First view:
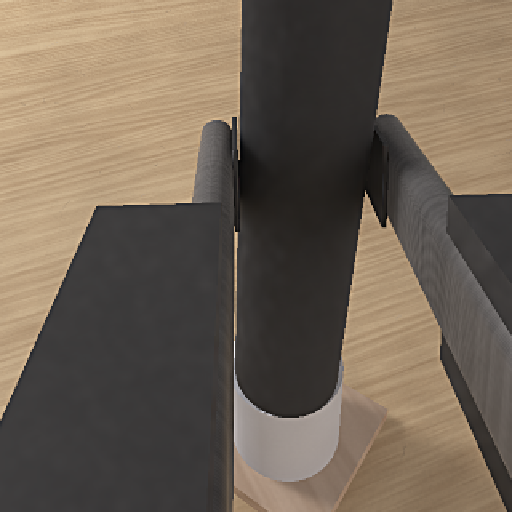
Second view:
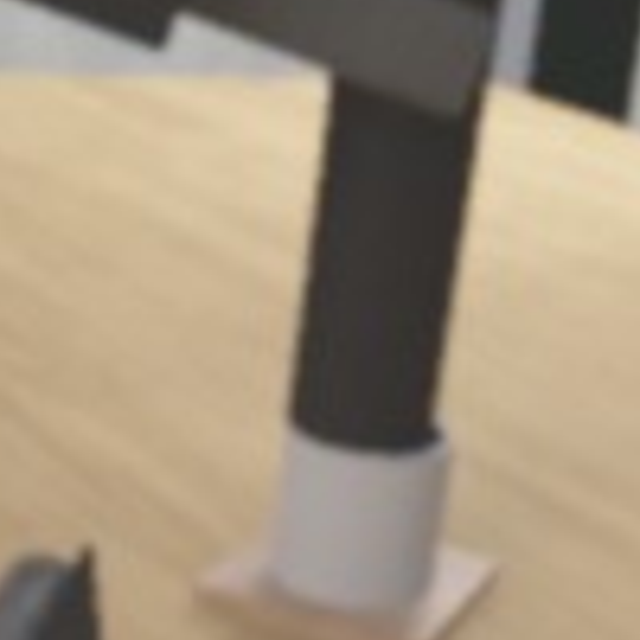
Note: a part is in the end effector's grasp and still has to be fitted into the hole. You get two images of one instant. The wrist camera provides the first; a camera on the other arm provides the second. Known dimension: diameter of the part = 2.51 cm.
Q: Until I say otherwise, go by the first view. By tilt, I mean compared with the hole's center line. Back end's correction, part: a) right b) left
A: b

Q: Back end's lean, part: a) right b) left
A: a

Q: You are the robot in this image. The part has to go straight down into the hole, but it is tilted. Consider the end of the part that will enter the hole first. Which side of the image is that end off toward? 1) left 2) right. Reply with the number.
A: 1

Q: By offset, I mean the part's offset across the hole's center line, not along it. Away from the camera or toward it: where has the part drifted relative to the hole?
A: Toward it

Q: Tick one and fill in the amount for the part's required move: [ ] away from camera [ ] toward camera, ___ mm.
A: Away from camera, 2 mm
